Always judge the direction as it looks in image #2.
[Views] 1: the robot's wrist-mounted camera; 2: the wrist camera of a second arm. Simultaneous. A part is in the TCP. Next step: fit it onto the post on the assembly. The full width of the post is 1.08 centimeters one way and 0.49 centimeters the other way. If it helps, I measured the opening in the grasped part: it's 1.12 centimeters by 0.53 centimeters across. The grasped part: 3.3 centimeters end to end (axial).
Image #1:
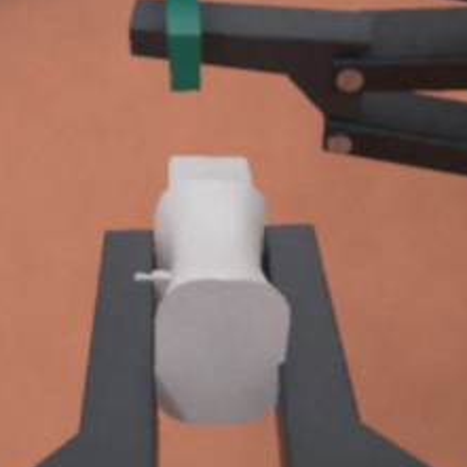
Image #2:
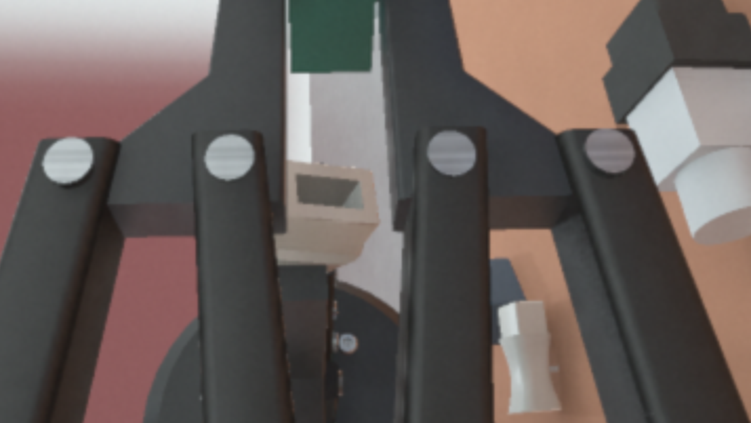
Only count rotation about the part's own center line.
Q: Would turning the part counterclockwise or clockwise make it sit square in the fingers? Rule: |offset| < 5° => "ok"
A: ok
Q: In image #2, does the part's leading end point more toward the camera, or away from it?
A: toward
